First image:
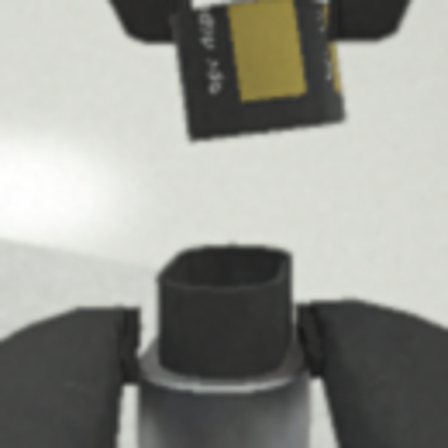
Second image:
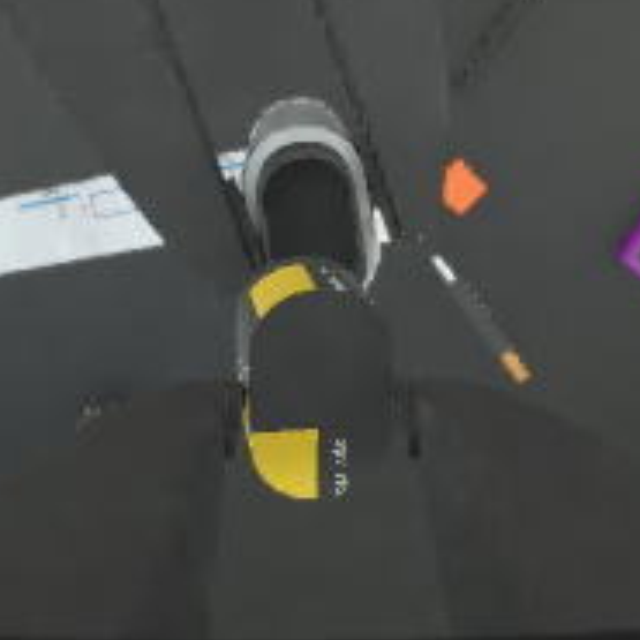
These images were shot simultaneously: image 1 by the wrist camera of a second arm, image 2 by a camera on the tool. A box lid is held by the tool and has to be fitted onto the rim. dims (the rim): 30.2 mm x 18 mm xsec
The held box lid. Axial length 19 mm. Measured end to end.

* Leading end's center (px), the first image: x=271, y=131
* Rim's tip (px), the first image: x=227, y=264
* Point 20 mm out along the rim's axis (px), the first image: x=225, y=127
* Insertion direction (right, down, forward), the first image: [0.04, 0.96, 0.26]
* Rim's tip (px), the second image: x=312, y=231
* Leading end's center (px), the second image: x=302, y=353
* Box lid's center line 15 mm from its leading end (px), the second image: x=316, y=387
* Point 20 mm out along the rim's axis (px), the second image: x=315, y=254
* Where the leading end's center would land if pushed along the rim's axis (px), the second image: x=300, y=324
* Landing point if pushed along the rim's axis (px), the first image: x=271, y=242
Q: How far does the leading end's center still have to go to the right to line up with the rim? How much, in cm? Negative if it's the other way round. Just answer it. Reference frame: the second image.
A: 0.2
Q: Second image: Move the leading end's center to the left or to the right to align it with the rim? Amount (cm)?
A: Right, 0.2 cm
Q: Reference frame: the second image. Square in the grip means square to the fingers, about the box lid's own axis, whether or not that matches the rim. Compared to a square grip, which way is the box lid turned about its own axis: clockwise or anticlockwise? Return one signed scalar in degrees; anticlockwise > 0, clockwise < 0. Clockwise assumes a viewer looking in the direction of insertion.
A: 0
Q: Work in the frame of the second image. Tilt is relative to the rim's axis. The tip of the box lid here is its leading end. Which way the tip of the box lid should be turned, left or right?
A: It should be turned to the right.
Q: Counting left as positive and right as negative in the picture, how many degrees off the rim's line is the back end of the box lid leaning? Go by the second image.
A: -8°
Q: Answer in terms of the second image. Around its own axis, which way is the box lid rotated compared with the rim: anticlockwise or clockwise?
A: Clockwise
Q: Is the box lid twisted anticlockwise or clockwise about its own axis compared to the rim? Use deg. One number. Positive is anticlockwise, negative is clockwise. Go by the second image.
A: -8
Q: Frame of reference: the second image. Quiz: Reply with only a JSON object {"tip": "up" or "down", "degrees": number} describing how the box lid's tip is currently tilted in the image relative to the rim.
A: {"tip": "up", "degrees": 3}
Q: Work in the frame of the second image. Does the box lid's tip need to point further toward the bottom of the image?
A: Yes
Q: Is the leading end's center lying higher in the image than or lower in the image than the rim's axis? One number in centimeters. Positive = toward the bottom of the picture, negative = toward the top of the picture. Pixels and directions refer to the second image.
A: 1.8
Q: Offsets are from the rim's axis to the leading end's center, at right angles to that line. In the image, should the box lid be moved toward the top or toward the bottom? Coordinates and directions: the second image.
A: Top
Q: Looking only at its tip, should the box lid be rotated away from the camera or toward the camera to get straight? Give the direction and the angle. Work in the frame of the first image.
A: Away from the camera, 5°
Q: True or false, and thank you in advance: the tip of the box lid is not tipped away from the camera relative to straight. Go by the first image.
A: True
